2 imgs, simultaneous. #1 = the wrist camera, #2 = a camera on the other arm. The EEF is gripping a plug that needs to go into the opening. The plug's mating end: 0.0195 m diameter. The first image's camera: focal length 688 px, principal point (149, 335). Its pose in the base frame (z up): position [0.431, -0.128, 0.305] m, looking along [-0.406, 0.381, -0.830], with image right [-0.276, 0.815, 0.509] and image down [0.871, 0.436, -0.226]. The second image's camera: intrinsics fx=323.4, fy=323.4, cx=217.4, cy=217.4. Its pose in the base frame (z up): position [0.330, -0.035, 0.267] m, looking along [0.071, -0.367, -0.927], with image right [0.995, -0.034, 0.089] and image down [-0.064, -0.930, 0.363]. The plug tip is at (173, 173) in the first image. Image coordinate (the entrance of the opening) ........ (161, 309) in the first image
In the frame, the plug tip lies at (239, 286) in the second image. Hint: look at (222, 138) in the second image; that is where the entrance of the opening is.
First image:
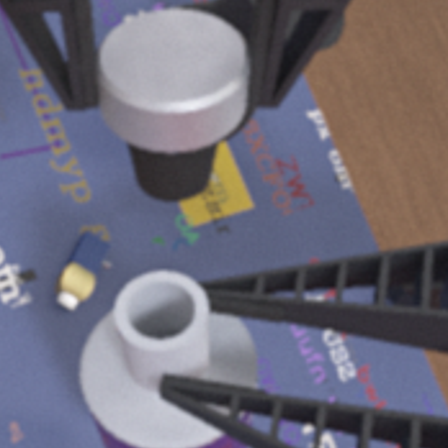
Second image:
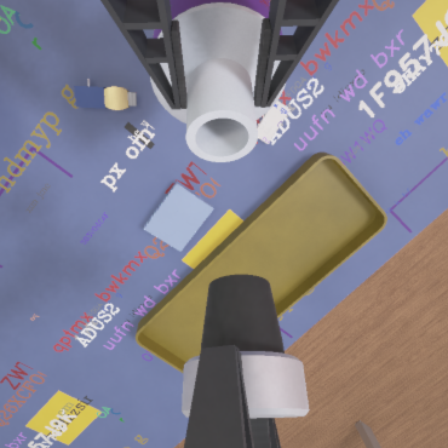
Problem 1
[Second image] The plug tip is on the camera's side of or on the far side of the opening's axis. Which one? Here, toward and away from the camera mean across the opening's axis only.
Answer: Camera's side
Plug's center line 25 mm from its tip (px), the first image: (172, 74)
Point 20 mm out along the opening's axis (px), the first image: (155, 270)
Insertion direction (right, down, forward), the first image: [0.08, 0.50, 0.86]
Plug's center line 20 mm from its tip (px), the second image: (242, 369)
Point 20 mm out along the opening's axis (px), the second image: (224, 180)
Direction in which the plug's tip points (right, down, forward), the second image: [-0.01, -0.84, 0.55]
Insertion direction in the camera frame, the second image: [-0.03, -0.86, 0.51]
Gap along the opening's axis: 60.5 mm
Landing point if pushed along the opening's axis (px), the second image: (228, 123)
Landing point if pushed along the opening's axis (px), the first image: (184, 321)
